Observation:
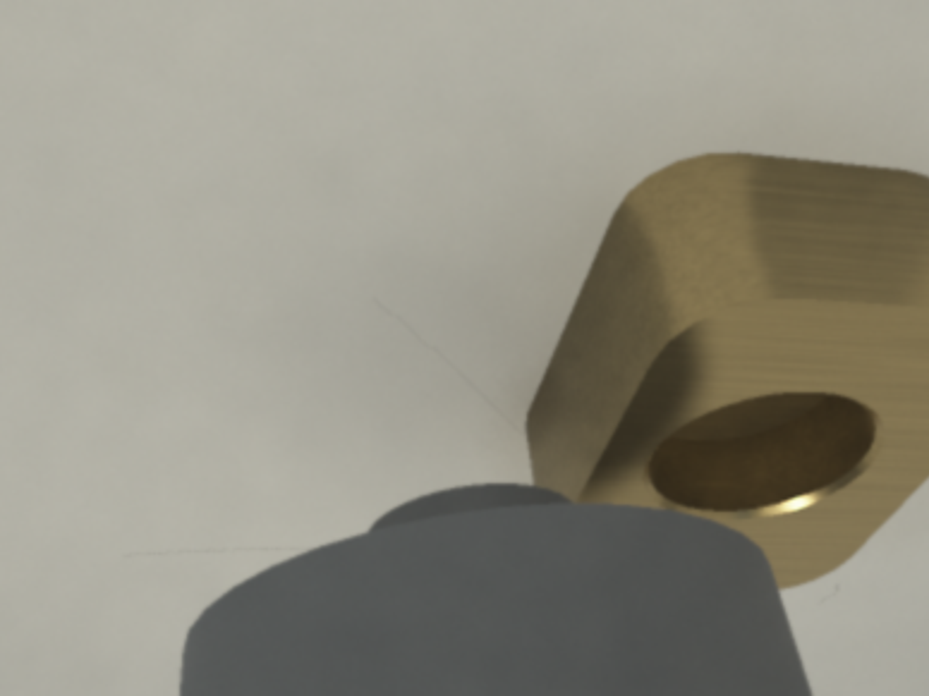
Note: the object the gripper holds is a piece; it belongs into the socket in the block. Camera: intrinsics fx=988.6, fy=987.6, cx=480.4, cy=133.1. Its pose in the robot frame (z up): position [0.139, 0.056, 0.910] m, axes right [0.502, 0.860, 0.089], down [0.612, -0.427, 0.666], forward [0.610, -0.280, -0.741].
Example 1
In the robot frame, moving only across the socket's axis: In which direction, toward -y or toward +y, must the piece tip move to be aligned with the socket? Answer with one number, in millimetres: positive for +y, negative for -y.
28.0
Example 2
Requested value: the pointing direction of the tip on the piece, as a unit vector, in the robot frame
[-0.07, 0.00, -1.00]
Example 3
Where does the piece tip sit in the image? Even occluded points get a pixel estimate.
[472, 532]
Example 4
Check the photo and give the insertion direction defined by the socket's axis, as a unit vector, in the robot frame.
[0.00, 0.00, -1.00]
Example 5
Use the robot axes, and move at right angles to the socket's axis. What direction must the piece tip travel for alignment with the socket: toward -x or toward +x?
+x
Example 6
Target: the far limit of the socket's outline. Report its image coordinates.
[763, 513]
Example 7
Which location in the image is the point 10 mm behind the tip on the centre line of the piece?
[485, 637]
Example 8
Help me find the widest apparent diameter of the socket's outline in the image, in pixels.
233 px
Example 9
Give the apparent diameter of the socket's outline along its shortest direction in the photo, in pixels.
111 px
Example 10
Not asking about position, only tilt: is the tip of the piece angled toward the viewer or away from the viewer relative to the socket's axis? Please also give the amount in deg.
Toward, 4 deg
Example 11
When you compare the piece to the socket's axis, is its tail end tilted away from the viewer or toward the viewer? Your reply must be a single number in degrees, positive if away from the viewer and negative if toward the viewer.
4
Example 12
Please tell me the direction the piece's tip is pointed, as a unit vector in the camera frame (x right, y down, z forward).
[-0.12, -0.71, 0.69]
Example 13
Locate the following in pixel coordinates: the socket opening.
[763, 461]
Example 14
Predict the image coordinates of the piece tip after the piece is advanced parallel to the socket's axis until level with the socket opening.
[470, 500]
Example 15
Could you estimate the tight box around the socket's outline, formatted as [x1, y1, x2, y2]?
[649, 395, 877, 517]
